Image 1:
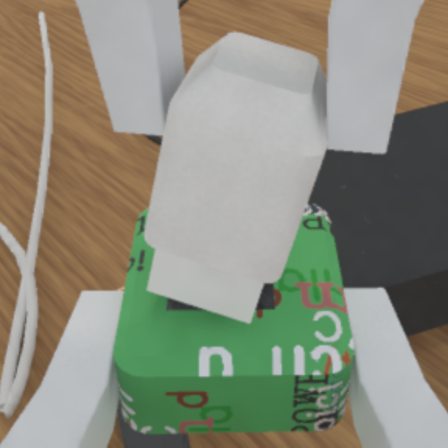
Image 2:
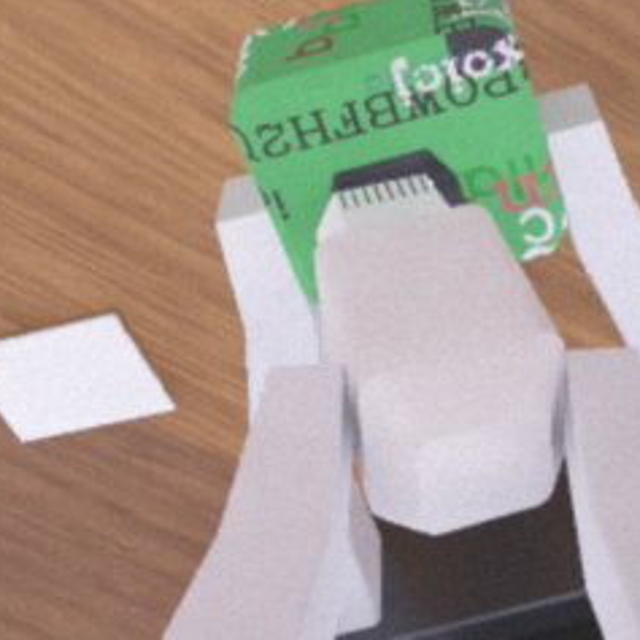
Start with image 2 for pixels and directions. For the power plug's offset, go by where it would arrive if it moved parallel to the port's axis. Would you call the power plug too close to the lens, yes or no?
No

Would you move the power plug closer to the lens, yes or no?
Yes

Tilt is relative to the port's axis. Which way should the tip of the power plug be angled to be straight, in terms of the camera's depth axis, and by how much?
Toward the camera, 3°

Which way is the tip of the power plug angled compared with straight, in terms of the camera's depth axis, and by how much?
Away from the camera, 3°

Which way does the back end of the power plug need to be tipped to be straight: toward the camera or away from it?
The back end needs to be tipped away from the camera.

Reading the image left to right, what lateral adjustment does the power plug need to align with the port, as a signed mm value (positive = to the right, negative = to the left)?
+2 mm

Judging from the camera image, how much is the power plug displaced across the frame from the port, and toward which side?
2 mm toward the left

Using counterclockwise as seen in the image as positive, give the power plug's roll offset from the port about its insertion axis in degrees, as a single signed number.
-13

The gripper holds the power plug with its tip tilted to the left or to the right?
The tip is tilted to the left.

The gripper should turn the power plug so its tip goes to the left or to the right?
So the tip goes to the right.

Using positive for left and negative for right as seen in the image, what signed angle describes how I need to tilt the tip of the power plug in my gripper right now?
-12°
